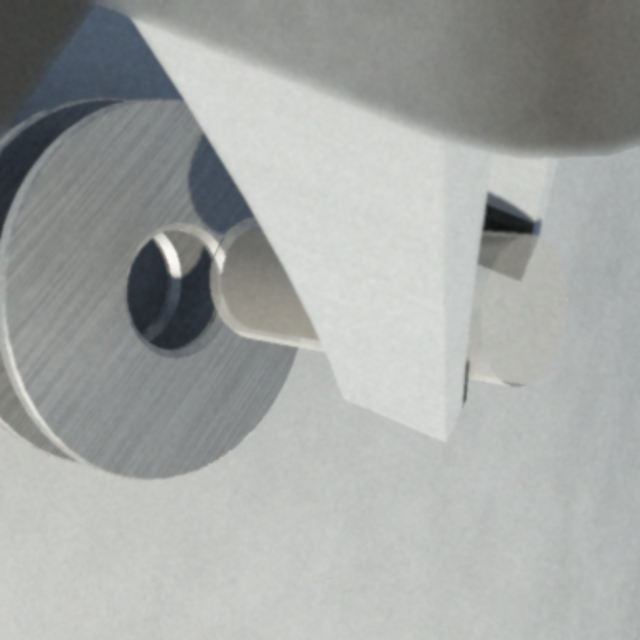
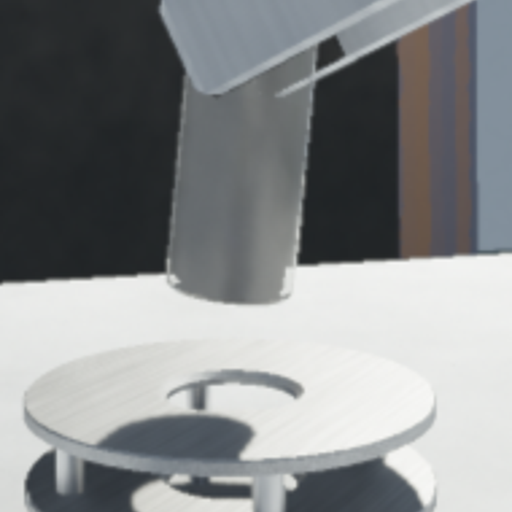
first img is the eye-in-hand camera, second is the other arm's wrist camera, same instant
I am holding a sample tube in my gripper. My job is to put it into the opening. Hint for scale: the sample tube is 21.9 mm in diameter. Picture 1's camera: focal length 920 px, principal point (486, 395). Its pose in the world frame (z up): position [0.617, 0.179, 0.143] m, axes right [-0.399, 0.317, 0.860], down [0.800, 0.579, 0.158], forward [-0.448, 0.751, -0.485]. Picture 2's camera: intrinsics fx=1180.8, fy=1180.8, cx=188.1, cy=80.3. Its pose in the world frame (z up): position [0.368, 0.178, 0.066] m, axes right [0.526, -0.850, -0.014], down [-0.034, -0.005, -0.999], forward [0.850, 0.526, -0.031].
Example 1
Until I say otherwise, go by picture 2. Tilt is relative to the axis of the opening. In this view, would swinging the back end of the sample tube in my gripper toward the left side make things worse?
No
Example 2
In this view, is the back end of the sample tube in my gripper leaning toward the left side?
No
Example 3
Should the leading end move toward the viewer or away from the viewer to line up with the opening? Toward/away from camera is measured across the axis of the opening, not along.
Away
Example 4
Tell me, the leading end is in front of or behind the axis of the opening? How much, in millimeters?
In front, 4.5 mm
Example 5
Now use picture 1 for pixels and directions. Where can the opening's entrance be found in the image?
(181, 291)
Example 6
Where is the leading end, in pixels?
(256, 277)
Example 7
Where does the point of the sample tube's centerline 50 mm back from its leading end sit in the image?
(476, 305)
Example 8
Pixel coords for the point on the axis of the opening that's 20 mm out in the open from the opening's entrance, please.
(259, 302)
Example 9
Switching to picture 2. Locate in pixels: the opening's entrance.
(231, 389)
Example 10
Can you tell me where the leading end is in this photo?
(228, 292)
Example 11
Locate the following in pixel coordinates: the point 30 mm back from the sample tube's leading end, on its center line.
(245, 118)
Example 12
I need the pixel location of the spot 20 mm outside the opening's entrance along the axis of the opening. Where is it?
(229, 276)
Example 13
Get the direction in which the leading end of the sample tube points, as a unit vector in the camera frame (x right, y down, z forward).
[-0.10, 1.00, 0.02]
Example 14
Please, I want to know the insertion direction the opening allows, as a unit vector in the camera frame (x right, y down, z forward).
[0.01, 1.00, 0.03]
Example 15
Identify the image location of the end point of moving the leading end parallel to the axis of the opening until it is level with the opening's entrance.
(230, 397)
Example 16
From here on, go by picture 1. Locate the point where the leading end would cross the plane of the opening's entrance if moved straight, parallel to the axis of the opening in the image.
(186, 268)
